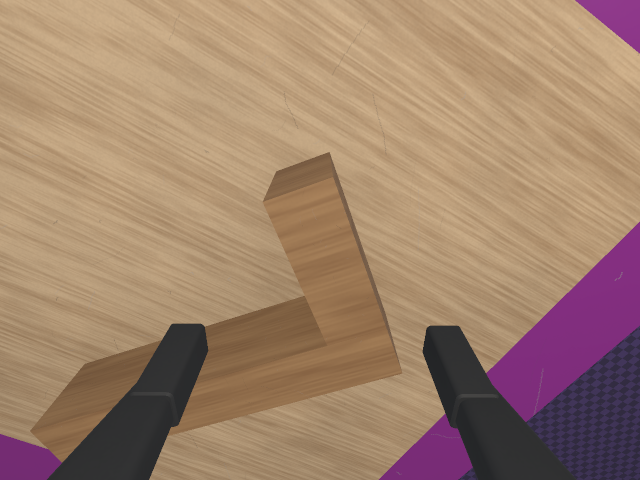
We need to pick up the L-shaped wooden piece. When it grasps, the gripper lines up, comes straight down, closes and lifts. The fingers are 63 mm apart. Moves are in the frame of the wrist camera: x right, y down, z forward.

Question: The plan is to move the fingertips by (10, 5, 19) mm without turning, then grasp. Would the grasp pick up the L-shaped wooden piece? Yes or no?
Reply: Yes

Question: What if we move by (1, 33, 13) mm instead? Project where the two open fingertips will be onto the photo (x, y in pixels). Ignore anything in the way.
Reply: (222, 429) and (414, 430)

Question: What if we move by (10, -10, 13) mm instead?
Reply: (249, 297) and (441, 298)

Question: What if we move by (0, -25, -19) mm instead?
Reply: (182, 255) and (446, 258)

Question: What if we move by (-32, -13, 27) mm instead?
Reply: (141, 281) and (314, 283)
